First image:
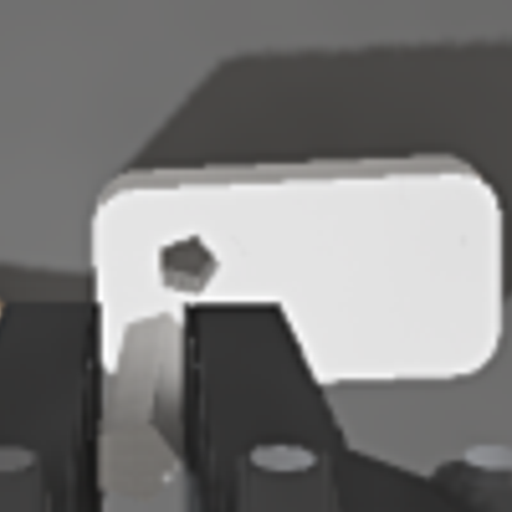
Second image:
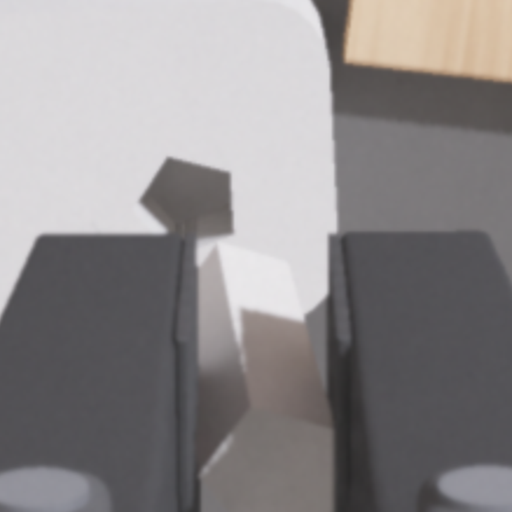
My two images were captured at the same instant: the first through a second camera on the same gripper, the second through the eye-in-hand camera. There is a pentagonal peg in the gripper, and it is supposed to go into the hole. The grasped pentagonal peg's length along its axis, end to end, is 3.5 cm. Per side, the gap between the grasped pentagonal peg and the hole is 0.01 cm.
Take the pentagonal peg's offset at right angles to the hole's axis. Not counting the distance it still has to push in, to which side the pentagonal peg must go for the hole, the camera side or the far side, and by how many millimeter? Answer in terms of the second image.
To the far side, 1.3 mm.
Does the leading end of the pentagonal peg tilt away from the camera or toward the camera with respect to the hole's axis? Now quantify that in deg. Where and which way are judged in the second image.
0 deg
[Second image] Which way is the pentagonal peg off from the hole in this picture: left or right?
right
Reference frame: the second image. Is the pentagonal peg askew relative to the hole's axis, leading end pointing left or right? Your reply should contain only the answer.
left
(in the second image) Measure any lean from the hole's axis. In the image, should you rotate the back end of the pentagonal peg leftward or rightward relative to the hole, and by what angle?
Leftward, 3°
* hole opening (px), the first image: (187, 266)
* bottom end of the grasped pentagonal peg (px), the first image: (157, 345)
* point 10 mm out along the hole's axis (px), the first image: (188, 287)
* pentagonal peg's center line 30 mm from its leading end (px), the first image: (138, 444)
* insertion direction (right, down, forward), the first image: [0.03, -0.27, 0.96]
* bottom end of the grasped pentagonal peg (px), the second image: (237, 298)
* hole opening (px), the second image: (187, 205)
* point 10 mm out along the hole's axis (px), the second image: (187, 240)
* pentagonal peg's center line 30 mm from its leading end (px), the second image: (269, 446)
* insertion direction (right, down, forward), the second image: [-0.01, -0.26, 0.97]
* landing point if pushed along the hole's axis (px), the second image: (232, 189)
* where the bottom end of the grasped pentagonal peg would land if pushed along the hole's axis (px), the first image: (160, 276)
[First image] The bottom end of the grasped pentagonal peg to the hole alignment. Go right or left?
right
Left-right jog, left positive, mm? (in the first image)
-3.6 mm
